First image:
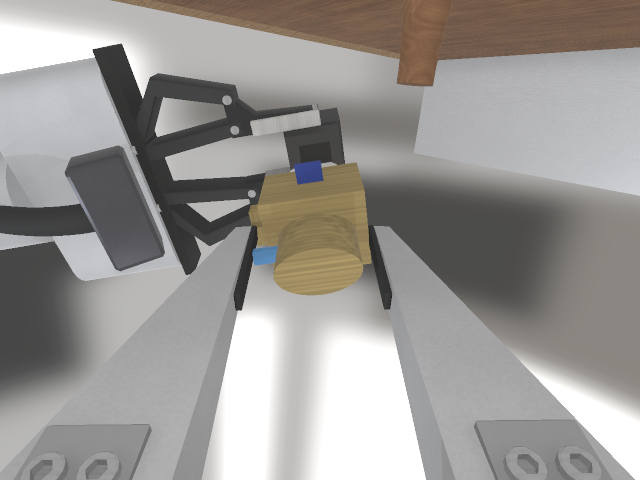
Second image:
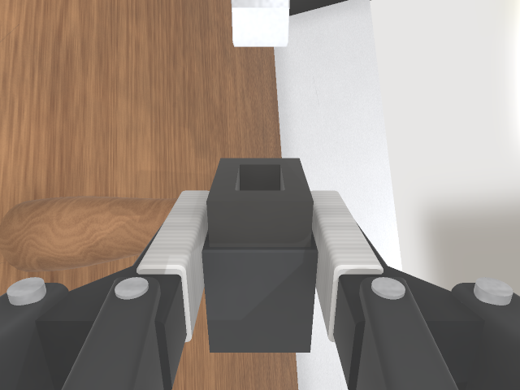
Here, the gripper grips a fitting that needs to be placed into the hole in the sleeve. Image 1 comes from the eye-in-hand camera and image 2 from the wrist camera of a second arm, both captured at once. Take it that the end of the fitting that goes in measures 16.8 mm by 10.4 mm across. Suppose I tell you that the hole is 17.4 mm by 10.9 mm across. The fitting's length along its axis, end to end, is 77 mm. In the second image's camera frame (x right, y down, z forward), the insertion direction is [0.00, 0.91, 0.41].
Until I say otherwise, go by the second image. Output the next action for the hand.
It's lined up and straight, so guide it straight in.

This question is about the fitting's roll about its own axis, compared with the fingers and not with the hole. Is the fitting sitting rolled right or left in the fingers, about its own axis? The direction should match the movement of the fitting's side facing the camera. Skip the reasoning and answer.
Right
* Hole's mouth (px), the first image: (314, 153)
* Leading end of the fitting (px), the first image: (315, 174)
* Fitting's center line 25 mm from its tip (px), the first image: (316, 197)
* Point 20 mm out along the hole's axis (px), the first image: (315, 167)
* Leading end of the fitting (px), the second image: (260, 46)
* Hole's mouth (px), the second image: (259, 176)
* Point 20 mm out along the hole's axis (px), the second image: (259, 90)
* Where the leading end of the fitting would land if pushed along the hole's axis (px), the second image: (260, 176)
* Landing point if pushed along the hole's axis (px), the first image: (315, 153)
